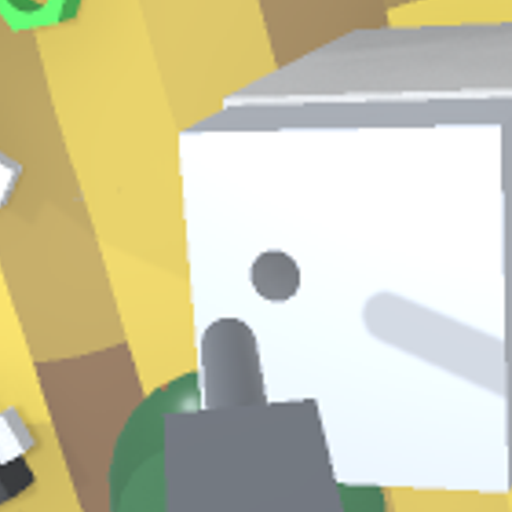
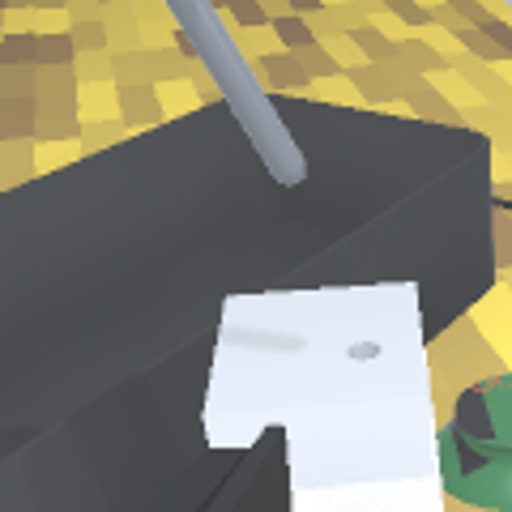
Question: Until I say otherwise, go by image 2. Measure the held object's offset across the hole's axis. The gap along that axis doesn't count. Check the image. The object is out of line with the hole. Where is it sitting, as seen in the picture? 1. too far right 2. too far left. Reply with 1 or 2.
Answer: 2
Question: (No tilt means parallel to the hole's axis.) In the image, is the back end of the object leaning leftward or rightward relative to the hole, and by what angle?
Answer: Leftward, 23°
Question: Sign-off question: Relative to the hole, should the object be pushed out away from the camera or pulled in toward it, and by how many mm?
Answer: Out away from the camera, 3.1 mm
